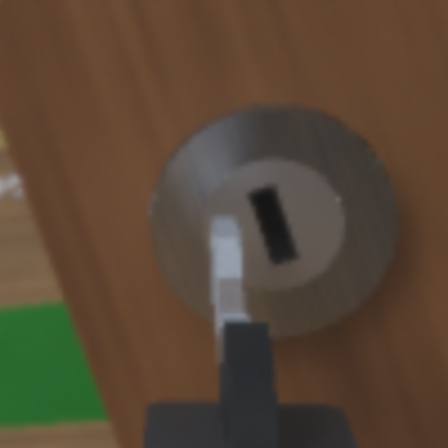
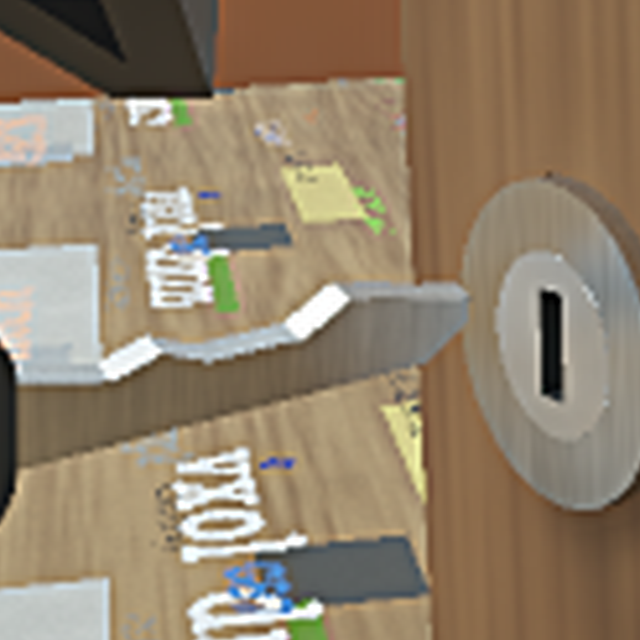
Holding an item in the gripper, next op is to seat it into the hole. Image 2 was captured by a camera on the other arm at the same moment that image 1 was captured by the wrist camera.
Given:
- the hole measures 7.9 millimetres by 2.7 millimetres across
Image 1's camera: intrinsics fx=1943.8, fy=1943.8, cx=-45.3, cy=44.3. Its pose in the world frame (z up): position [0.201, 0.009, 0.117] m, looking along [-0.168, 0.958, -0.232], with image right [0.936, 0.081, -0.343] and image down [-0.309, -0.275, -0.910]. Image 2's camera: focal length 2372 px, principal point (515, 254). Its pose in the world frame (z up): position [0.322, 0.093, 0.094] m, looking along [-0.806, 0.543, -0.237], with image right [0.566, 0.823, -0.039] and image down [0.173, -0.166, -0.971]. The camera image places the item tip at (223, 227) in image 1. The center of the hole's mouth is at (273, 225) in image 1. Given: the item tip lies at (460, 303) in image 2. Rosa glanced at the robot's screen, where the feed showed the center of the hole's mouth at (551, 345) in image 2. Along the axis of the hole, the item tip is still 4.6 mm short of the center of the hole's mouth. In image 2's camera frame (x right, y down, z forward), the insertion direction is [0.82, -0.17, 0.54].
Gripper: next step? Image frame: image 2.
Tilt the item's tail end 2 degrees toward the camera, pivoting on its leading end. Turn it 19 degrees counterclockwise, as seen from its tail end. Move the item 4.2 mm down in the image and 3.0 mm toward the camera. Then guide it straight in.
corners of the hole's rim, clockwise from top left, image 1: (247, 192), (274, 183), (299, 257), (272, 266)
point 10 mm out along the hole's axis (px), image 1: (281, 265)
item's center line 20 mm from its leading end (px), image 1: (232, 326)
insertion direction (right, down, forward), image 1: [0.08, -0.27, 0.96]
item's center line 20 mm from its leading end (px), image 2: (198, 368)
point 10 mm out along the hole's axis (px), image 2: (429, 373)
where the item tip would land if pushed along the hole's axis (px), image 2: (515, 291)
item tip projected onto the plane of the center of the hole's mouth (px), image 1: (220, 209)

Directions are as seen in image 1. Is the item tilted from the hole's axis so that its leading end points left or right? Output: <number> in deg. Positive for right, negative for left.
1

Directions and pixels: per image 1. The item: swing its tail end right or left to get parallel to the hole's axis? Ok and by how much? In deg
1 degree right

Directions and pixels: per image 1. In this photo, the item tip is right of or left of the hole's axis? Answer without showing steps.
left
